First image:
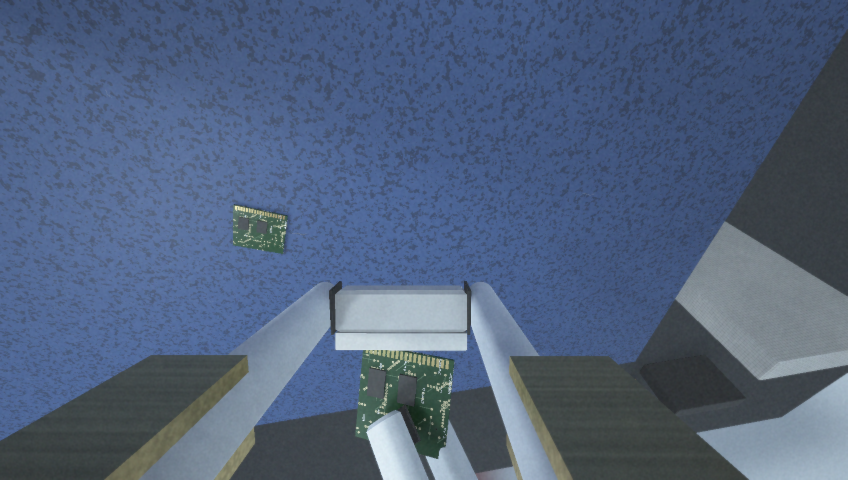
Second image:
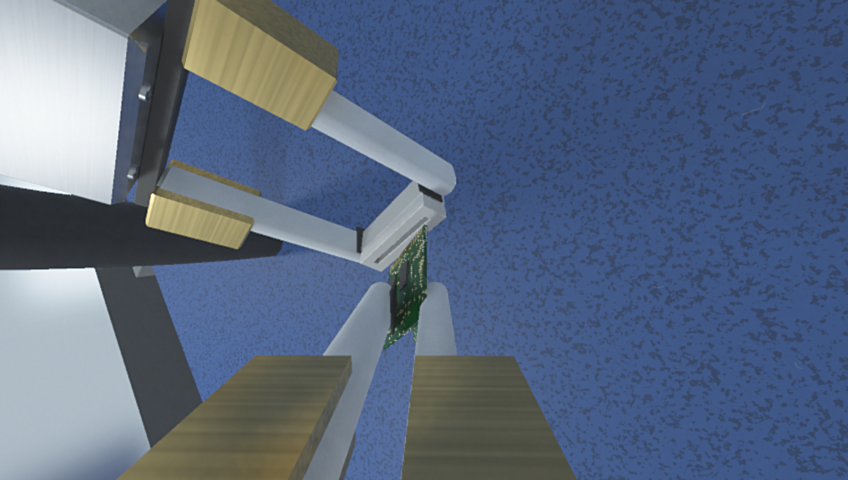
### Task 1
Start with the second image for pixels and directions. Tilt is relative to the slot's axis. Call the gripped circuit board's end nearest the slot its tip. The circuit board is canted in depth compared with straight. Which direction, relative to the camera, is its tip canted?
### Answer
Toward the camera
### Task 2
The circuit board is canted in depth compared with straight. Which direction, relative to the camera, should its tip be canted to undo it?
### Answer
Away from the camera
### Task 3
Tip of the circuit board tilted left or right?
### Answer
Right
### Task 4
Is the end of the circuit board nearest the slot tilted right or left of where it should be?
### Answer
right
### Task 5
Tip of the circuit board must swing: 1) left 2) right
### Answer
1
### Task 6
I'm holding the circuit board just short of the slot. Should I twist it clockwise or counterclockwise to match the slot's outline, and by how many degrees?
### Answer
Clockwise, 13 degrees.
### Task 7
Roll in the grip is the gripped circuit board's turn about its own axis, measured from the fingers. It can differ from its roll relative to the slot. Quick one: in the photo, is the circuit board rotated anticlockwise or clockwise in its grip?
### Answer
It's rotated clockwise in its grip.
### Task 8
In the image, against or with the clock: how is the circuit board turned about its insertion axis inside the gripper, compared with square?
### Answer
with the clock
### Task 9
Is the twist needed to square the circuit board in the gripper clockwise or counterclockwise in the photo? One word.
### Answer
counterclockwise
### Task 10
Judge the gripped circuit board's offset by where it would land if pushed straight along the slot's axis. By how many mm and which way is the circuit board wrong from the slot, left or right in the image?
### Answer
3.3 mm right
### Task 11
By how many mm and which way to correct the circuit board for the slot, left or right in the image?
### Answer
3.3 mm left
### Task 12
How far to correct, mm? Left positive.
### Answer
3.3 mm
